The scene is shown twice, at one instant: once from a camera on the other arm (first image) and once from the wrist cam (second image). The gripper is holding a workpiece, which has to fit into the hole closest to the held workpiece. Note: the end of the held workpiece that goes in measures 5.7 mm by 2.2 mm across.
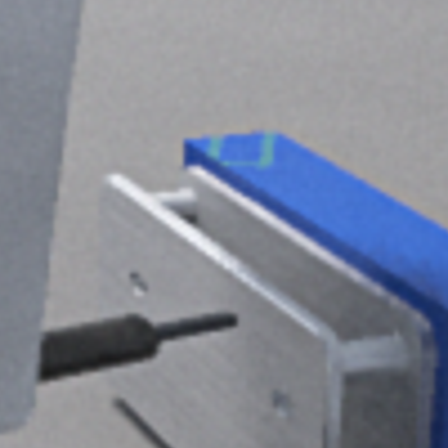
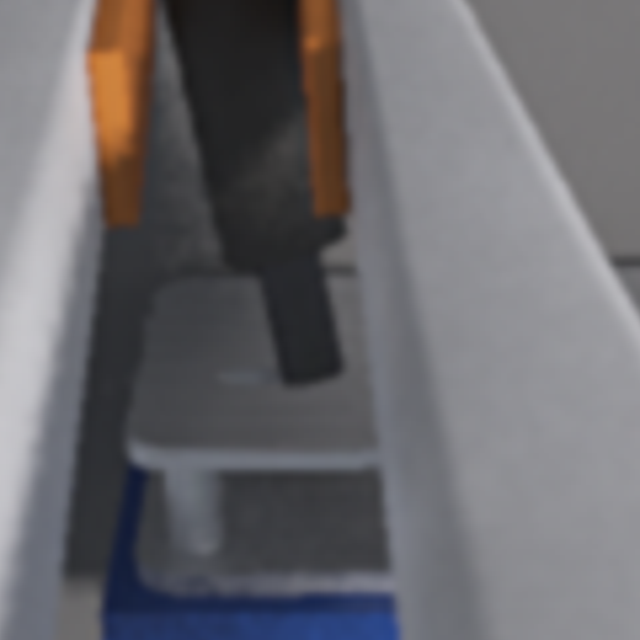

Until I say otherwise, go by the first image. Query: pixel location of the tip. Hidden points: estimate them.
(226, 319)

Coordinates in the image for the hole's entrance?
(282, 403)

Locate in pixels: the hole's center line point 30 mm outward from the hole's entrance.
(54, 441)

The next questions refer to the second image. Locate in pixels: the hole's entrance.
(255, 376)

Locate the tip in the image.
(314, 378)

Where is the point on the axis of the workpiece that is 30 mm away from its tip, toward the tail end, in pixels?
(243, 57)

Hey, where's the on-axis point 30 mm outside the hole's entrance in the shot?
(235, 72)

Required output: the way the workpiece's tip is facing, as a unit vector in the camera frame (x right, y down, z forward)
[0.22, 0.92, 0.31]

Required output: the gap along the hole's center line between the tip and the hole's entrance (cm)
0.53 cm

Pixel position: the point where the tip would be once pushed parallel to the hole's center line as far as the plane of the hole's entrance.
(317, 431)

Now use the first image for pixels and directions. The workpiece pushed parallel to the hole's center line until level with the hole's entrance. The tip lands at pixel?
(265, 314)

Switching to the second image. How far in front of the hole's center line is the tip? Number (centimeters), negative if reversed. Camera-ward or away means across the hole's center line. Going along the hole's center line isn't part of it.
1.01

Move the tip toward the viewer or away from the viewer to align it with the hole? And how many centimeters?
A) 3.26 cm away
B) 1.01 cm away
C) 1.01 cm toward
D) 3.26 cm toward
B

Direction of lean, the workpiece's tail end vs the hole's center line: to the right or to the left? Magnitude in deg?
left, 8°

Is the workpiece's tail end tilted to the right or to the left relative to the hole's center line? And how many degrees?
left, 8°

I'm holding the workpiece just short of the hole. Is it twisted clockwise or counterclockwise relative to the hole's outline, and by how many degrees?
Counterclockwise, 14 degrees.

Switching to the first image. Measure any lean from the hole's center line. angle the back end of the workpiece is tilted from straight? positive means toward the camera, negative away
+8°

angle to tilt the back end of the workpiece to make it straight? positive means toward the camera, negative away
-8°
